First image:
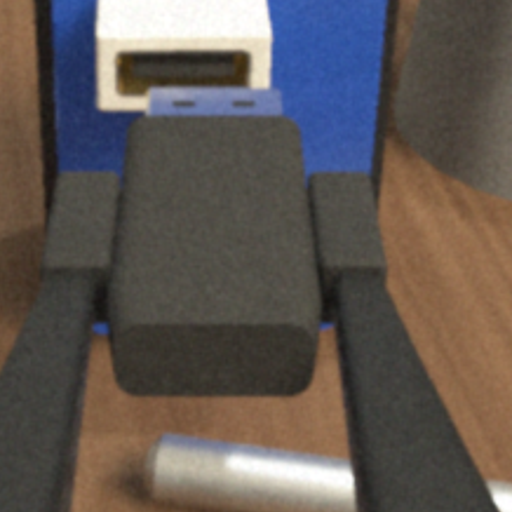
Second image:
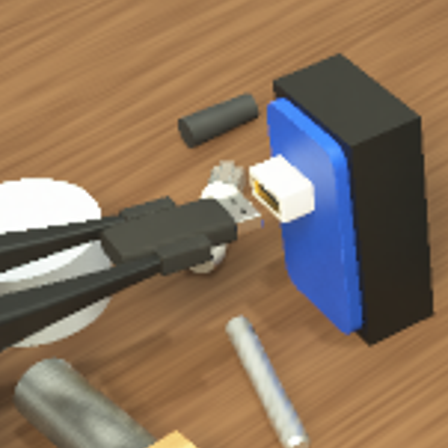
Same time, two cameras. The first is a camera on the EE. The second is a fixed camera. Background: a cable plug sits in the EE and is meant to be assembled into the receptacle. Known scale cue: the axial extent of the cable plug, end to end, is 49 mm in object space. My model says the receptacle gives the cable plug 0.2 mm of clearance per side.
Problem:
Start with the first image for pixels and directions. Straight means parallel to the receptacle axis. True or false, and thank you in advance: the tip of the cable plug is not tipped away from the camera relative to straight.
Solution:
False

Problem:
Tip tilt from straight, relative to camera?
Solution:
6° away from the camera.

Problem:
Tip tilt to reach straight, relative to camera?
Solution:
6° toward the camera.

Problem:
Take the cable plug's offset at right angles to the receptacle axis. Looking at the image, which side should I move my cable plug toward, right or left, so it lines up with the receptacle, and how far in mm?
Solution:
Left, 3 mm

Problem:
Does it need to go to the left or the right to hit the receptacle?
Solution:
left

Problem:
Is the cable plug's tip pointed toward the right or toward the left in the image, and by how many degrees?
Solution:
Toward the right, 2°
